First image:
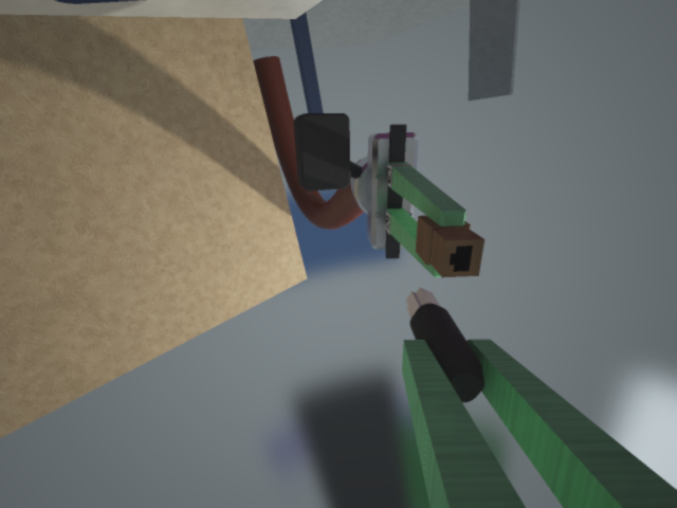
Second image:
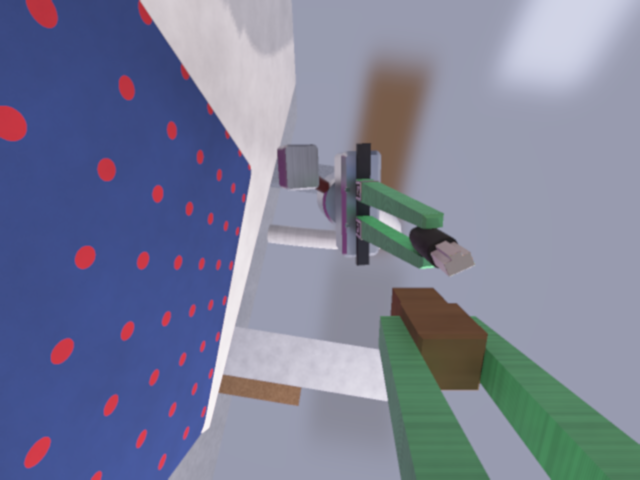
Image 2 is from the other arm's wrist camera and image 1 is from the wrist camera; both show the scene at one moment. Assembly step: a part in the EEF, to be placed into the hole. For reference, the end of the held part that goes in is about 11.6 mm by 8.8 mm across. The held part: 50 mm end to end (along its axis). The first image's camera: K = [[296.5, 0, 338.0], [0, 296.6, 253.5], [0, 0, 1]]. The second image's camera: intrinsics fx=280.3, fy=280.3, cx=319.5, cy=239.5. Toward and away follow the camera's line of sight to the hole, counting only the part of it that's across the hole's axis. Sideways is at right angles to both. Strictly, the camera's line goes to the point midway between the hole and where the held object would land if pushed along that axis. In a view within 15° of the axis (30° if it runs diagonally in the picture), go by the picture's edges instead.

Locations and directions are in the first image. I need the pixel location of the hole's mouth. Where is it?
(462, 258)
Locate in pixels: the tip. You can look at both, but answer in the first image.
(419, 299)
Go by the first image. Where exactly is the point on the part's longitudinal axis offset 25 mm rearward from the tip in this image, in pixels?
(436, 334)
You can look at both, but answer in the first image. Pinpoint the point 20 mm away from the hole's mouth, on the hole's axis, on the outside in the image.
(486, 279)
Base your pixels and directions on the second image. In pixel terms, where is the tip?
(459, 264)
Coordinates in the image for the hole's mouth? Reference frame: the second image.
(411, 305)
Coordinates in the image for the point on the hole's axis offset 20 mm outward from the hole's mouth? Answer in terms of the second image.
(398, 286)
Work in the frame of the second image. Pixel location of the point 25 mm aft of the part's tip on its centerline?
(436, 247)
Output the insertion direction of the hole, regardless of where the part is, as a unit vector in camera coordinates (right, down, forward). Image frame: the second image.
[0.00, 0.25, -0.97]
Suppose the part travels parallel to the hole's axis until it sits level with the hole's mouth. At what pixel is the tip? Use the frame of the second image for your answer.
(460, 265)
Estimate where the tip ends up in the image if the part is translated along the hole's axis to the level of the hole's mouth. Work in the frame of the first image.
(418, 298)
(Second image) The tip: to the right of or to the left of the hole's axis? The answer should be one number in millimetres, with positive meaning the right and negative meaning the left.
26.2
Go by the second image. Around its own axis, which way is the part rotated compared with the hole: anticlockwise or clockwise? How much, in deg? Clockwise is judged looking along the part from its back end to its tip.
28° clockwise
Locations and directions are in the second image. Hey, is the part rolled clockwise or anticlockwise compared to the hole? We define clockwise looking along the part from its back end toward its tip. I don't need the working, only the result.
Clockwise
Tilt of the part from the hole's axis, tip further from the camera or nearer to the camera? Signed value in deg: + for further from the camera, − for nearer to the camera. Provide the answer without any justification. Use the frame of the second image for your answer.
1
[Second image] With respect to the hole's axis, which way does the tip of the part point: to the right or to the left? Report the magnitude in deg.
1° left
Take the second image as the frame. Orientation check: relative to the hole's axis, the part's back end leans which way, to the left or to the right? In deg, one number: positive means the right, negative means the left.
1
